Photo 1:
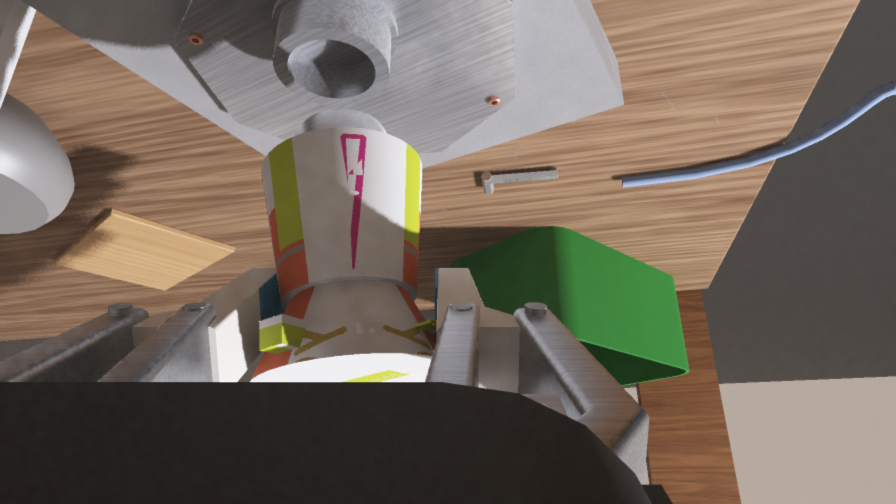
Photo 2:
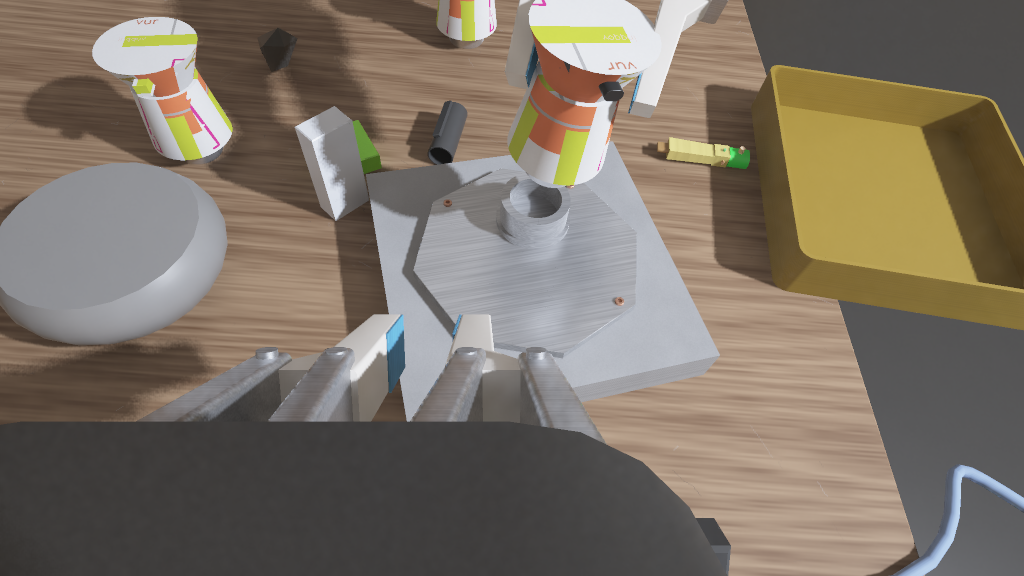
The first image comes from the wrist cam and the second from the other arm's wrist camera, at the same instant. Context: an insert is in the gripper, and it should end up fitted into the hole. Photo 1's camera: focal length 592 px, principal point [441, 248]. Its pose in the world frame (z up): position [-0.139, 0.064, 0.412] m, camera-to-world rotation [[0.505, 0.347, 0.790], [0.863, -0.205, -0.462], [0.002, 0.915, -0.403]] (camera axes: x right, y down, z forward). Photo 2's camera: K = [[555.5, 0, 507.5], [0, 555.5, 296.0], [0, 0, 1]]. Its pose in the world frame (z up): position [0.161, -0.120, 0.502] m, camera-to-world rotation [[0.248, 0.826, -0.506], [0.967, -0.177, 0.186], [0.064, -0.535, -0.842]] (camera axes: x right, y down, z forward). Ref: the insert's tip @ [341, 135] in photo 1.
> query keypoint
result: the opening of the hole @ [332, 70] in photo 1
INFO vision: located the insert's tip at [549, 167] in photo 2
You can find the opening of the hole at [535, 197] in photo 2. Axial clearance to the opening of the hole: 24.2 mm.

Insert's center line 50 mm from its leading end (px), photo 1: [349, 288]
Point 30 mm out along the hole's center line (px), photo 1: [324, 150]
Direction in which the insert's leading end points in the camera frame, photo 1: [-0.11, -0.91, 0.40]
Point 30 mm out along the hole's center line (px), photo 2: [542, 155]
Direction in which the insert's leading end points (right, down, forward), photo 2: [-0.17, 0.50, 0.85]
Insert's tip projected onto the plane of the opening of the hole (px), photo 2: [543, 201]
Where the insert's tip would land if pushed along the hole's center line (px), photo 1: [346, 72]
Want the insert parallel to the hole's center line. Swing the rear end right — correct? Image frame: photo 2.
No
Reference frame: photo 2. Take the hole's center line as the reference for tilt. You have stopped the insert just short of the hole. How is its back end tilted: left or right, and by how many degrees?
Right, 6.3°
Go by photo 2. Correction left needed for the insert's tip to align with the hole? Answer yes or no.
Yes
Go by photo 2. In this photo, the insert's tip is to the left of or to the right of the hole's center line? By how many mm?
Right, 4 mm
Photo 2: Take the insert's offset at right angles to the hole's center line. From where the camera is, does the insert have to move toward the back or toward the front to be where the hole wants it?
back
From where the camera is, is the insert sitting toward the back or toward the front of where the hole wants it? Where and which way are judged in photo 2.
front
